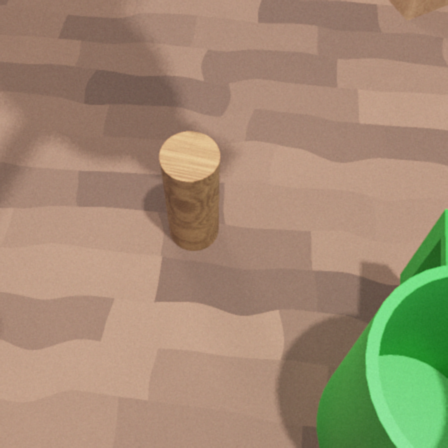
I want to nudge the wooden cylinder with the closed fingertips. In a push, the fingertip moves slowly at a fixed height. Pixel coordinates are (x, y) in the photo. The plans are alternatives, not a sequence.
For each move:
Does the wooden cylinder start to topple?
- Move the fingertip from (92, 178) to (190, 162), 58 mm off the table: Yes
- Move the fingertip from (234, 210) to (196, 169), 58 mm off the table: Yes
